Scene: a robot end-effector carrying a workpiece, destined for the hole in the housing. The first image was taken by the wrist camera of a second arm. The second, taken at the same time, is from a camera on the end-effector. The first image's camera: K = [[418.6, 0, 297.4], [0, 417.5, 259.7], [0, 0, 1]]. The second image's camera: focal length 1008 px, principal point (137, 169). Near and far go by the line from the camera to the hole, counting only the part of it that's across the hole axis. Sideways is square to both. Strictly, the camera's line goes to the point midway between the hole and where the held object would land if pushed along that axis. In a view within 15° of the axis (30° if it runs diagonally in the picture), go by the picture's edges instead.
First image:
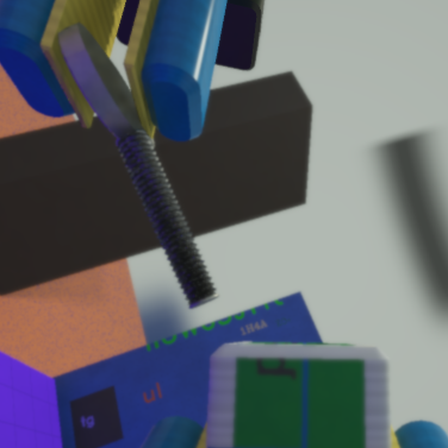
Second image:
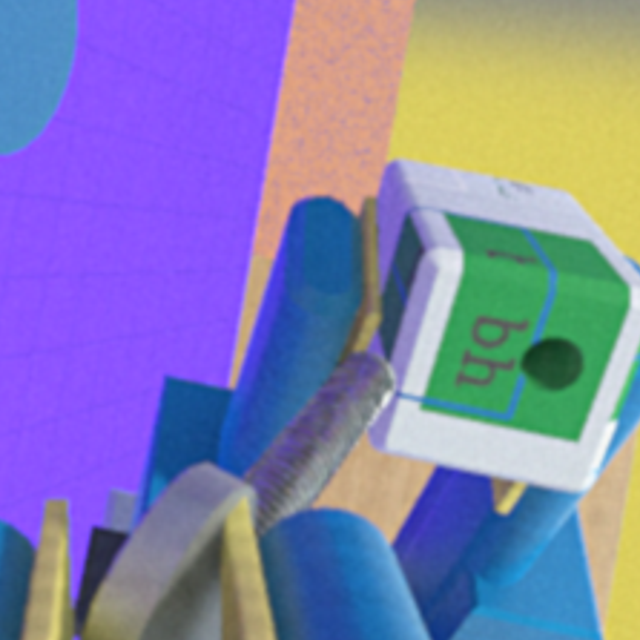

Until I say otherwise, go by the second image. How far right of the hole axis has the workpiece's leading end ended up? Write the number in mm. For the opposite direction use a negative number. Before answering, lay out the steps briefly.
Tip at (369, 375), hole at (552, 364)
Gap along the axis ≈ 6.9 mm
Pushed straight in, it lands at (362, 343)
Its miss has a component of 168.9 px left
Scale that way ≈ 9.46 px/mm
Offset = 168.9 / 9.46 = 17.9 mm
Answer: -17.9
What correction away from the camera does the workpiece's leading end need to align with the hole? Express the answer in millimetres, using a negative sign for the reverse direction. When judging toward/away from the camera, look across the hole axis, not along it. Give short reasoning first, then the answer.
The second image: tip at (369, 375), hole at (552, 364)
The first image: tip at (204, 302), hole at (318, 343)
Let g be the gap along the axis, d the offset away from the second image's camera, and s the offset to the right in the second image
s ≈ -17.9 mm
In the second image it looks -6.4 mm out along the axis: 0.54 g + 0.83 d + 0.12 s = -6.4
In the first image it looks 6.8 mm out along the axis: 1.0 g - 0.02 d + 0.01 s = 6.8
Solving: g = 6.8 mm, d = -9.5 mm
Answer: 9.5
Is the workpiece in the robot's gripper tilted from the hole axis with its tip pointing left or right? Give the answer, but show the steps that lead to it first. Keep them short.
Tip at (369, 375)
30 mm back along its center line: (236, 544)
If it were straight, that would be at (415, 580)
The difference has a component of 157.5 px left
At about 12.8 px/mm, that's 157.5 / 12.8 = 12.3 mm
Its rear end leans asin(12.3 / 30) = 24° that way, so its tip points right
Answer: right
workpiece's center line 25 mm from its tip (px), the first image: (148, 177)
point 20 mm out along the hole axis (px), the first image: (319, 234)
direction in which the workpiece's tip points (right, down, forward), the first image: [0.42, 0.90, -0.07]
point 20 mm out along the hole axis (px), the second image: (616, 477)
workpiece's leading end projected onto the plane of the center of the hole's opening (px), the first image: (202, 342)
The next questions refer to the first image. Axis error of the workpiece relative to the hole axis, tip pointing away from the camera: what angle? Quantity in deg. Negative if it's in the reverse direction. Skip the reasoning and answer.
3
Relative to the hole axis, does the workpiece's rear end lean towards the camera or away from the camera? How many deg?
3 deg towards
